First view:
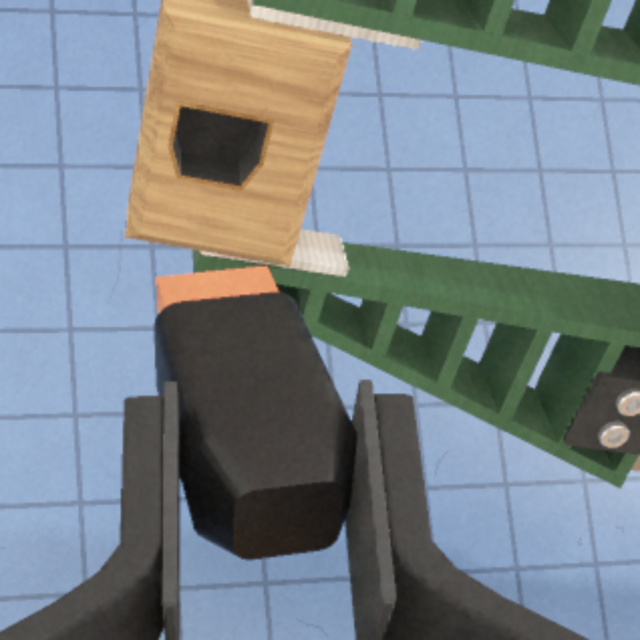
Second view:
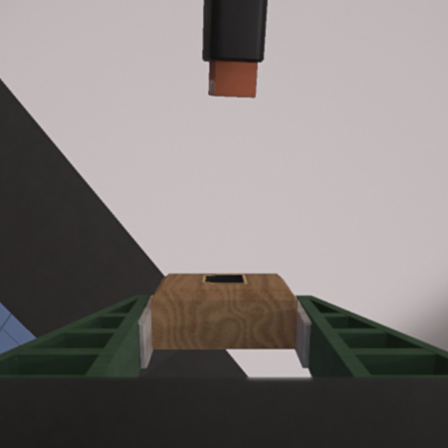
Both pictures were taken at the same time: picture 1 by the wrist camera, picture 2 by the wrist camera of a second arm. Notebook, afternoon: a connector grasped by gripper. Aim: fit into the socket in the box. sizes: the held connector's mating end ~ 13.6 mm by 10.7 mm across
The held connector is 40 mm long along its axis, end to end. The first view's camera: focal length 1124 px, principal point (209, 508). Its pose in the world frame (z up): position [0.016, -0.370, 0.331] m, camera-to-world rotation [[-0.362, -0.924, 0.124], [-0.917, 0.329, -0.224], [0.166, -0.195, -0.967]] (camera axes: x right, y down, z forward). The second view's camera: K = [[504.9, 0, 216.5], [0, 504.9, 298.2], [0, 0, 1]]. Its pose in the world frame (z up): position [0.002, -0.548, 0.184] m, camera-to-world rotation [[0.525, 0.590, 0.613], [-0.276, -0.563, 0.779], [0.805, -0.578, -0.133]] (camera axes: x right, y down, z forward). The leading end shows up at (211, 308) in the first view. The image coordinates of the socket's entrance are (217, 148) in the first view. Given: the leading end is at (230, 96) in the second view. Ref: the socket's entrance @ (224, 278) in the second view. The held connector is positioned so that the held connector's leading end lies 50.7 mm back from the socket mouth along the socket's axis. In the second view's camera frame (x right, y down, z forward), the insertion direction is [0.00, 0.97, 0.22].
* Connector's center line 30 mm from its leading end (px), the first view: (265, 459)
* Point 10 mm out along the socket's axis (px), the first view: (218, 176)
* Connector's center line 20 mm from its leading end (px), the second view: (234, 13)
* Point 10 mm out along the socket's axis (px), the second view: (224, 245)
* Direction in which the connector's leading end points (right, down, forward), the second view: [-0.04, 0.92, 0.39]
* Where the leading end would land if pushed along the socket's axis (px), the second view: (229, 277)
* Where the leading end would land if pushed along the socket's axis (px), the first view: (207, 136)

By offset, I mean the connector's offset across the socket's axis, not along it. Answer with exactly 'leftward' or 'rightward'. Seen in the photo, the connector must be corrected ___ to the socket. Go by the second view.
leftward

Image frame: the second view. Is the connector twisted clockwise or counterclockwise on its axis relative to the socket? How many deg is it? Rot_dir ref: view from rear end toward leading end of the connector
Counterclockwise, 12°

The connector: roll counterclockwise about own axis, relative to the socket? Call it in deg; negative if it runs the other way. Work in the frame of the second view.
12

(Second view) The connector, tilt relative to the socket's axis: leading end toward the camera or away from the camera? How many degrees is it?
Away, 10°

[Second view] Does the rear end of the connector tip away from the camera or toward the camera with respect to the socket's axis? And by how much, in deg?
Toward, 10°

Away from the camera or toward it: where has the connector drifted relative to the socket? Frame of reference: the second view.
Away from it

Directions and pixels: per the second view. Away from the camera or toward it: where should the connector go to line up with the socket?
Toward it
